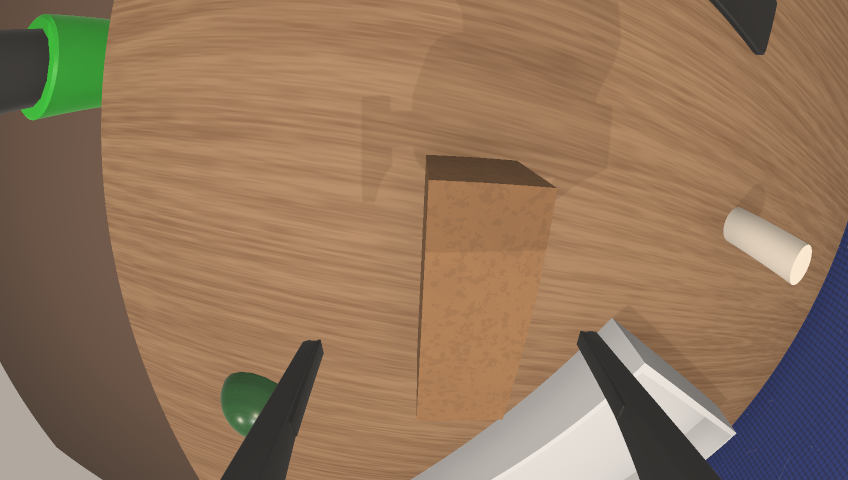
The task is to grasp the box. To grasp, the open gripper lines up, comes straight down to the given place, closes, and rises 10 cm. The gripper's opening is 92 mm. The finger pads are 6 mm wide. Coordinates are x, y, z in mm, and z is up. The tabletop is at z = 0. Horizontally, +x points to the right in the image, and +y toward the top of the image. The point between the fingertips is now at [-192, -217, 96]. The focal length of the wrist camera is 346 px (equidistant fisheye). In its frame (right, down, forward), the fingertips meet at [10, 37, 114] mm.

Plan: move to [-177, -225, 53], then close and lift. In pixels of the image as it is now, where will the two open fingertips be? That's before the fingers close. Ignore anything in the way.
[377, 298] and [568, 291]

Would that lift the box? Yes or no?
Yes

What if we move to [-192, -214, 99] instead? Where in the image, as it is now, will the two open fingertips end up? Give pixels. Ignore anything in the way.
[319, 343] and [582, 334]

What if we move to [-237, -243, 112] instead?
[220, 408] and [454, 425]

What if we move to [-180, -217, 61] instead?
[366, 294] and [570, 287]

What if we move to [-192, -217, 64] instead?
[340, 297] and [550, 291]
